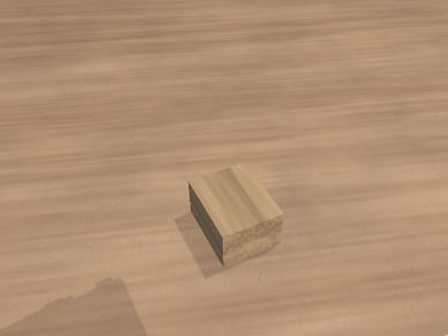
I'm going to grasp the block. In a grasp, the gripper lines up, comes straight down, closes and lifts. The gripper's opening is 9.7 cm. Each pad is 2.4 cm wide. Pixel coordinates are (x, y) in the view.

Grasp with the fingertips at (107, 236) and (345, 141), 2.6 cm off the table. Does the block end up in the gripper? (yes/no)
no
